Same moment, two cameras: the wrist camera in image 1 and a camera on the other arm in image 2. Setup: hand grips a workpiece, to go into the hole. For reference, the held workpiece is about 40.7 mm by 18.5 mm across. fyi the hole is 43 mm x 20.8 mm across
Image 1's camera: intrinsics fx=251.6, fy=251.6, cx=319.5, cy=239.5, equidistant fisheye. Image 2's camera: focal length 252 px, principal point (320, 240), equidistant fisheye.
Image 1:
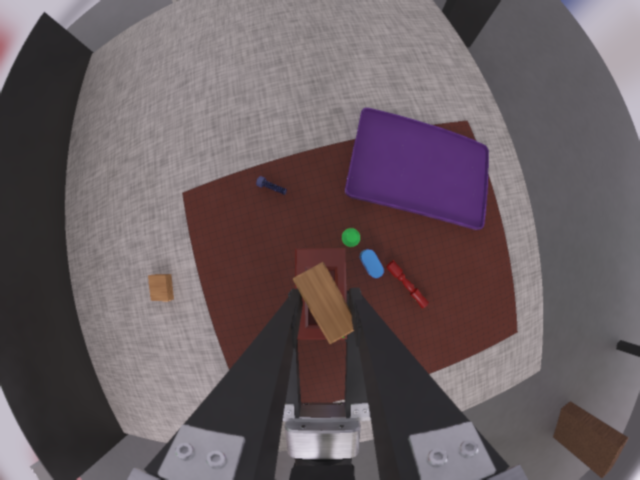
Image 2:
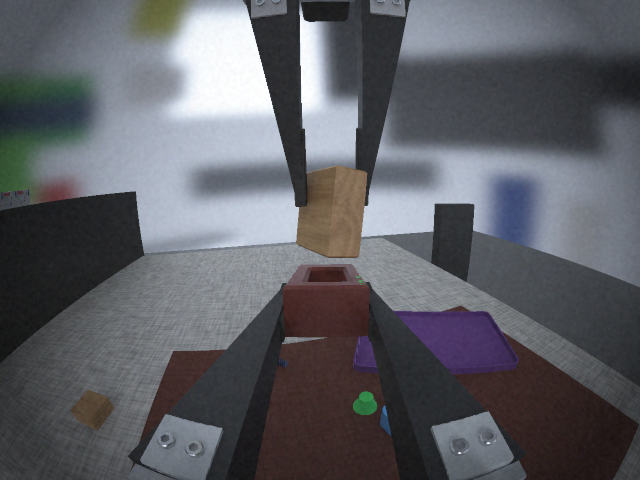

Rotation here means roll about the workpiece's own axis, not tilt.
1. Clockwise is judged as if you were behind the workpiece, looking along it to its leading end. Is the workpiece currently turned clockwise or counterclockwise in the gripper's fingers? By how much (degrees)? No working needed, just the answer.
counterclockwise, 28°
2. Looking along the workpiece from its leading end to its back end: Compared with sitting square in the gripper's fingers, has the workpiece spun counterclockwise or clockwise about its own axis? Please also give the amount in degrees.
clockwise, 28°
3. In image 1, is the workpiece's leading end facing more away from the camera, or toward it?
away
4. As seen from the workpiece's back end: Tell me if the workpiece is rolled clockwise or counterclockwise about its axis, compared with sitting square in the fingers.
counterclockwise
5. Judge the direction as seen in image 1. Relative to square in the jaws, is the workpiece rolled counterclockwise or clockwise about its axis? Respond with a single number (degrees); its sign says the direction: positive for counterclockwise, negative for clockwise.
28
